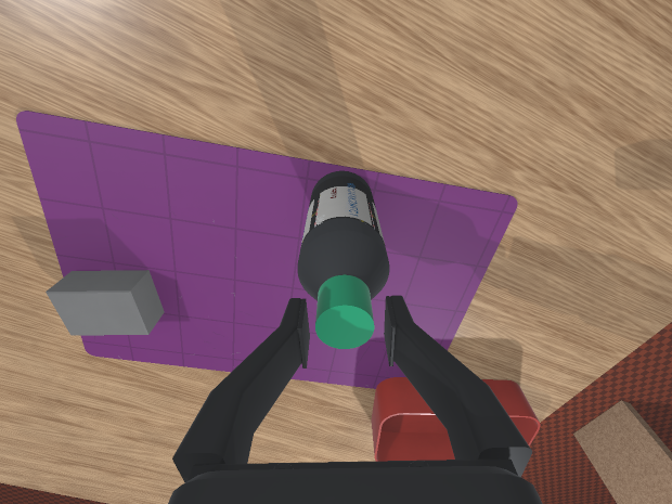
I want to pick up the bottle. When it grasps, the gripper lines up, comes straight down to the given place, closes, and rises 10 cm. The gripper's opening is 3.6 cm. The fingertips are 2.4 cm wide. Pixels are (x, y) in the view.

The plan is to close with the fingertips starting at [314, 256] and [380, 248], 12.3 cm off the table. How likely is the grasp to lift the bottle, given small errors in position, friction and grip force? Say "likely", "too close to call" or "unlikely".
unlikely
